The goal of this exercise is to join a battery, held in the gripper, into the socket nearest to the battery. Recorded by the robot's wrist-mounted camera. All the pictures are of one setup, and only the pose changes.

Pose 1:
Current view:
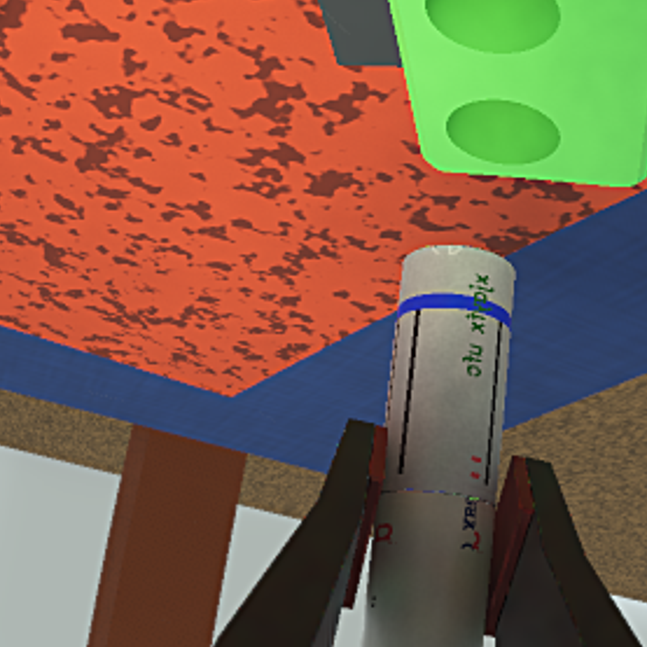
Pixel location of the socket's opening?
(502, 133)

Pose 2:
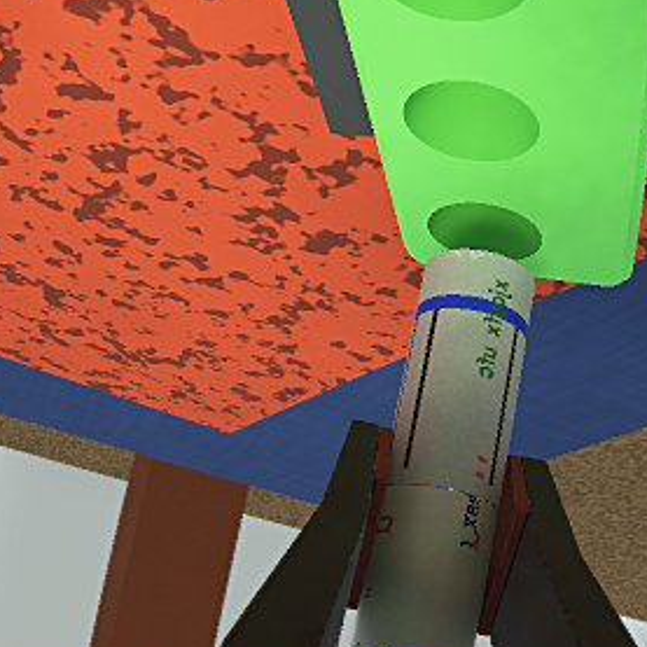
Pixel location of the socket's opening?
(484, 233)

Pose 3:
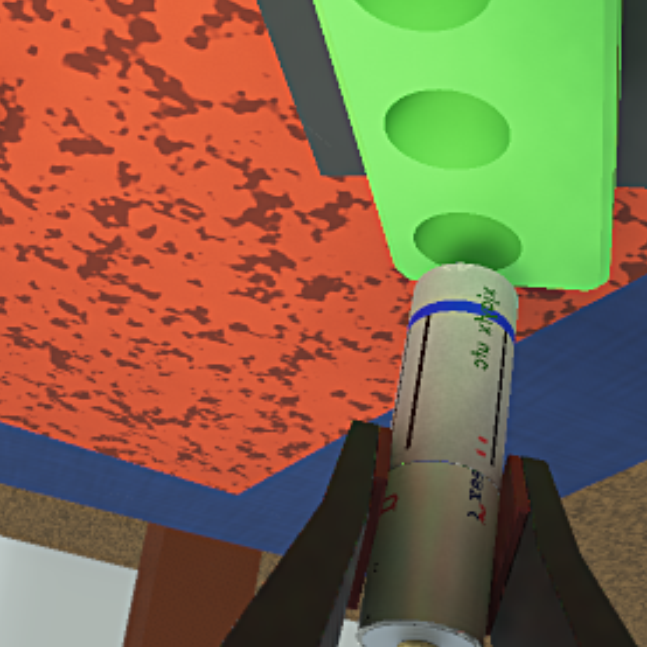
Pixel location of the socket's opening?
(467, 243)

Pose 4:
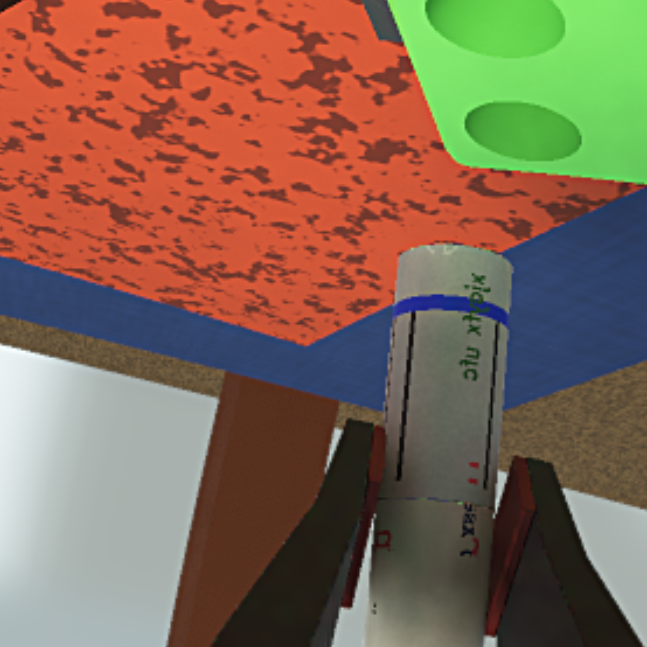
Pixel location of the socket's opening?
(522, 132)

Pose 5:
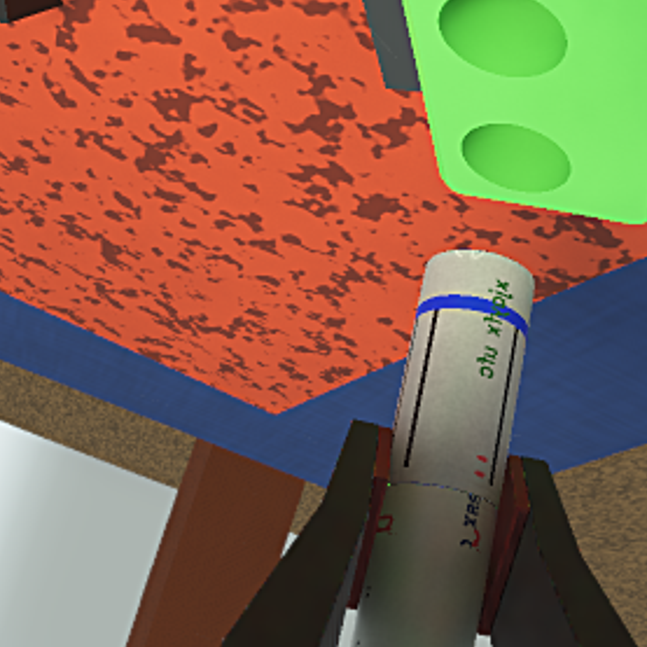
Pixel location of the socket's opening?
(515, 159)

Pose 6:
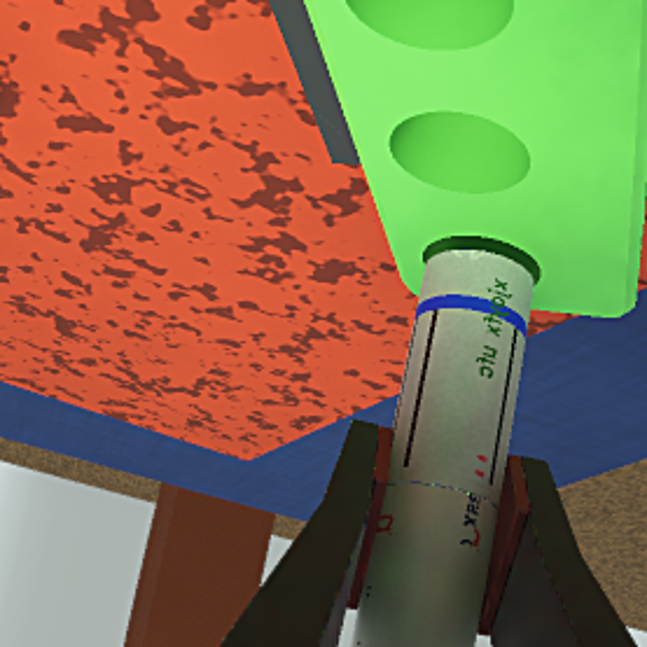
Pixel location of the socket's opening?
(481, 266)

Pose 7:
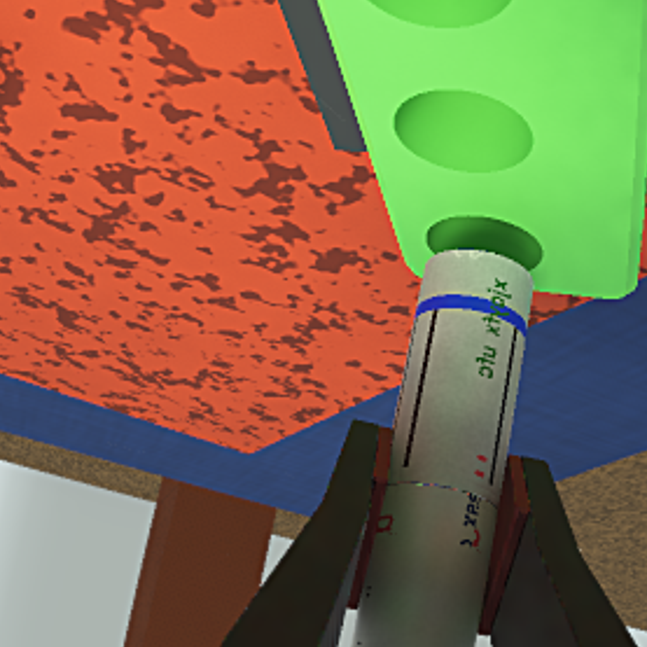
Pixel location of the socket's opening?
(484, 247)

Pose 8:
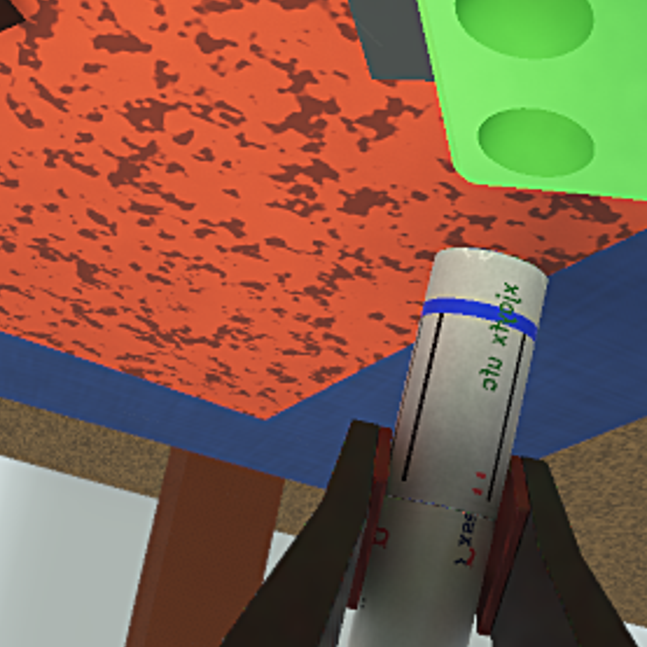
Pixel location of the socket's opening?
(535, 144)
